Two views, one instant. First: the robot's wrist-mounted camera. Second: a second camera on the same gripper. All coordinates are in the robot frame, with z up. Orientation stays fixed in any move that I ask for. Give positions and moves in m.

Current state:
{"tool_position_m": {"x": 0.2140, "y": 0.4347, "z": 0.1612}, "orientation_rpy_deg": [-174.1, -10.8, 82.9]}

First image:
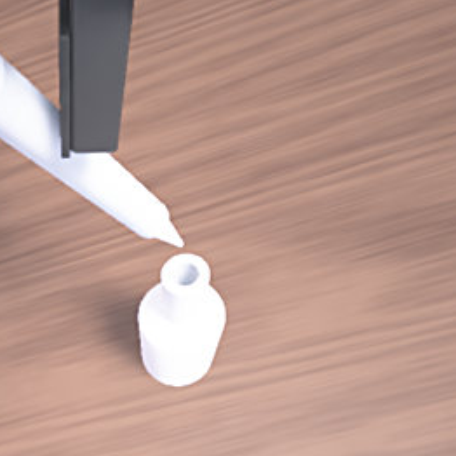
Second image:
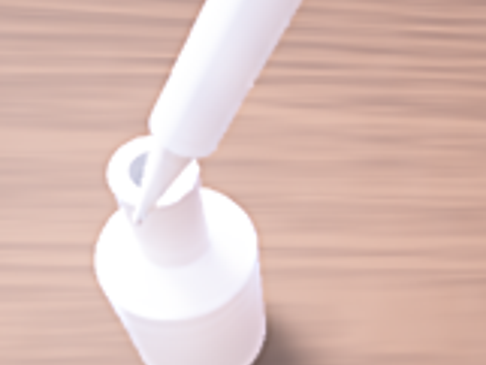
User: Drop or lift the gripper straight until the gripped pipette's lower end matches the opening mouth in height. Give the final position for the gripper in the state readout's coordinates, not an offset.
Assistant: {"x": 0.2140, "y": 0.4347, "z": 0.1607}

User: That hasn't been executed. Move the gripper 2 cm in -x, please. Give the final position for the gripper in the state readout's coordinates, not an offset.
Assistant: {"x": 0.1940, "y": 0.4347, "z": 0.1612}
